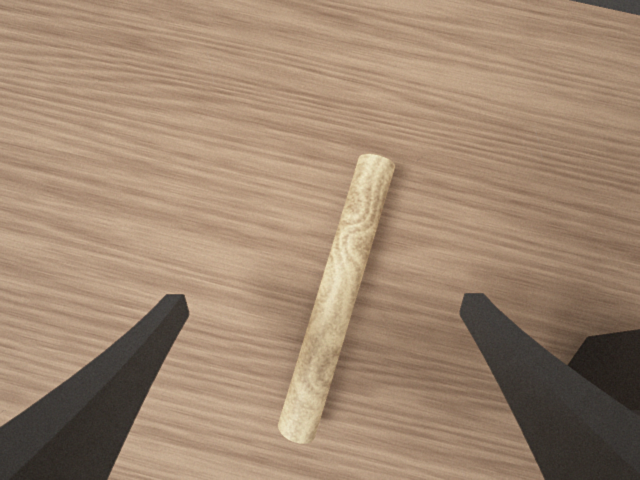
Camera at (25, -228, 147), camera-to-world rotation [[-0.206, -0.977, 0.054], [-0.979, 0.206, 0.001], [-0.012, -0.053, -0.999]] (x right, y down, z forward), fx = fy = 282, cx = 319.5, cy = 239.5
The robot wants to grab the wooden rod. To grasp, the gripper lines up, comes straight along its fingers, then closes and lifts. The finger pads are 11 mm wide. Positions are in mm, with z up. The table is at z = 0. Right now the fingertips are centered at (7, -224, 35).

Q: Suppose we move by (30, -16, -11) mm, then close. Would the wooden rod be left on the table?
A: Yes.

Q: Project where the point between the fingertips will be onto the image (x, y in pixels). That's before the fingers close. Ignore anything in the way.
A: (344, 223)
